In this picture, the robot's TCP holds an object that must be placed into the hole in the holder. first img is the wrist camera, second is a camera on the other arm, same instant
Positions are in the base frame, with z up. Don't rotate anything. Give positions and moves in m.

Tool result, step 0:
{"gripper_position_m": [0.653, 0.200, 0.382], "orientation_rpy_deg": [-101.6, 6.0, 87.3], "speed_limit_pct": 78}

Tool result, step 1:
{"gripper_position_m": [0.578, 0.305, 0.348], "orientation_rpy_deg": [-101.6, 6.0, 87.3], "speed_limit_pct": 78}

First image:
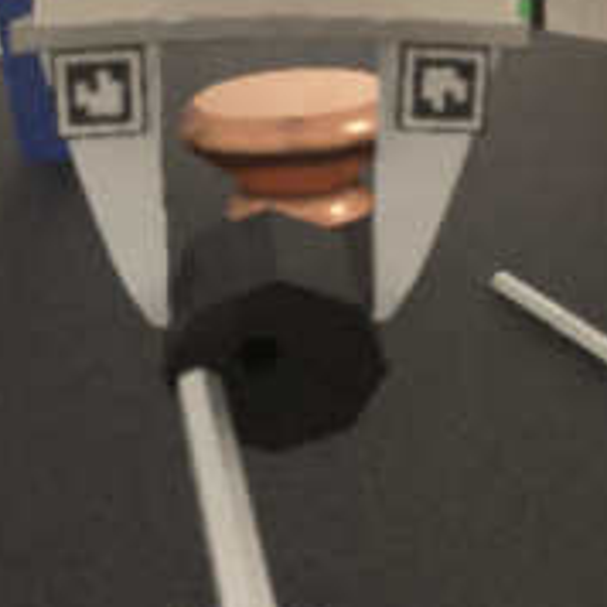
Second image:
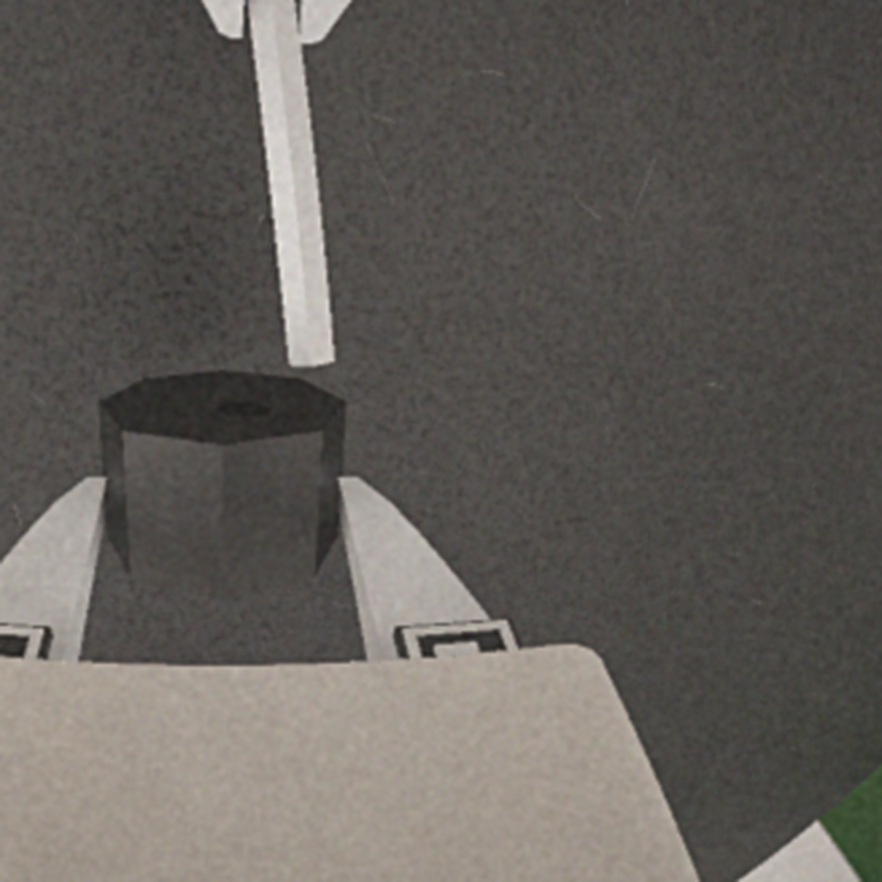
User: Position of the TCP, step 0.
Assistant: [0.653, 0.200, 0.382]

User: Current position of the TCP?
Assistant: [0.578, 0.305, 0.348]

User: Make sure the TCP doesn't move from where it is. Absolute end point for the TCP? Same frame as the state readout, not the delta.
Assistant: [0.578, 0.305, 0.348]
